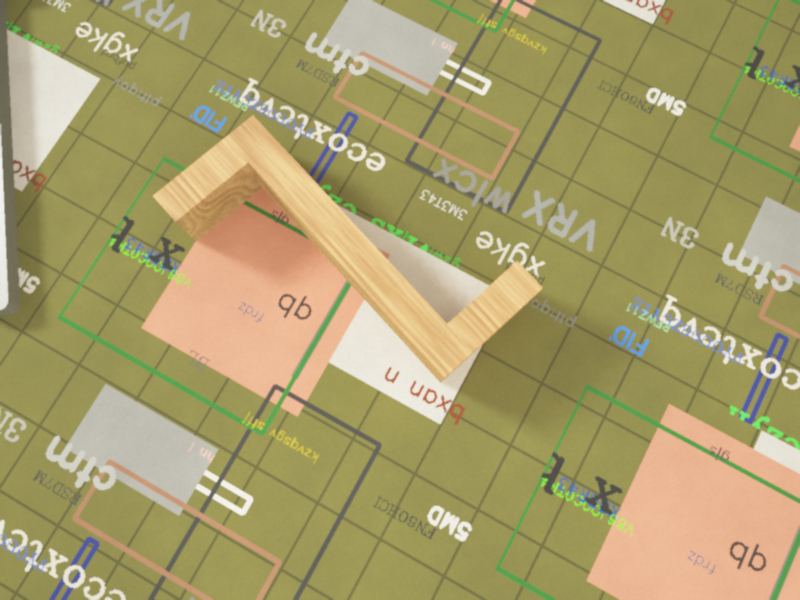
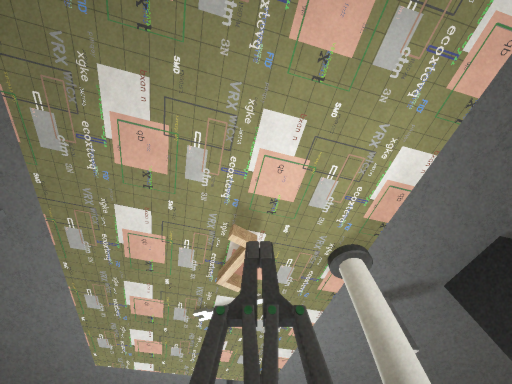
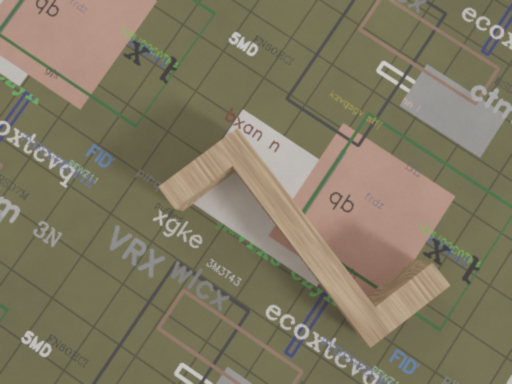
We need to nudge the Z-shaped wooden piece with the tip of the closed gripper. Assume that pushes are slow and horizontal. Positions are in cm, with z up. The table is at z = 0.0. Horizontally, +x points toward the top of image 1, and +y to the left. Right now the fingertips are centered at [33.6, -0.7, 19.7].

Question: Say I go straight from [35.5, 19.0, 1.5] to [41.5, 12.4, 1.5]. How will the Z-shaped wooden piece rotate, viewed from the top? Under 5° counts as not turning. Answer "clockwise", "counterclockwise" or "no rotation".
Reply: counterclockwise
